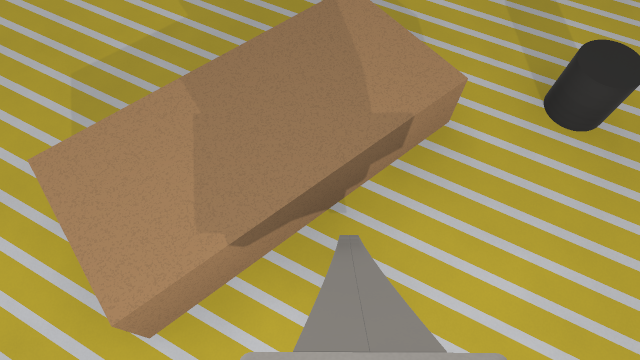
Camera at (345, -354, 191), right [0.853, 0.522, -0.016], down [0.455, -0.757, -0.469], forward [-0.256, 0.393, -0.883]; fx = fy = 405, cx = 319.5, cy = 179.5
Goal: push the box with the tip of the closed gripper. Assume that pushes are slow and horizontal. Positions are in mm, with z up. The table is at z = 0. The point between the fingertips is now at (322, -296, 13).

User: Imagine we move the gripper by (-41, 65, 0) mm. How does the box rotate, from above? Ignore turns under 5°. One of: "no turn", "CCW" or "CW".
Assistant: CCW

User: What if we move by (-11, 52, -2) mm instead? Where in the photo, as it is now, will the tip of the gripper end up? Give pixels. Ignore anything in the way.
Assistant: (379, 151)
